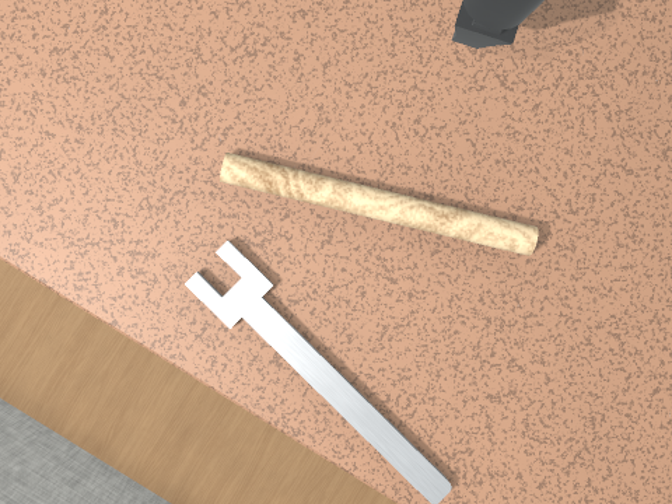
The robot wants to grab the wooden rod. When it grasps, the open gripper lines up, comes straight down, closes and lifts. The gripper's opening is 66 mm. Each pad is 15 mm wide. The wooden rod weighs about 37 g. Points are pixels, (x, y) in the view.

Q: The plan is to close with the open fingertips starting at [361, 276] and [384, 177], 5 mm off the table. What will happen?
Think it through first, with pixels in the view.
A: Way in: clear.
The fingers overlap it by 15 mm from their tips.
Width at the pads: 19 mm
Once gripped, the pads press on it head-on.
Weight: about 37 g
Center of mass: [377, 204], 1 mm horizontally from the middle of where it's gripped
The pads can hold that.
Answer: It's held firmly, and lifts cleanly.
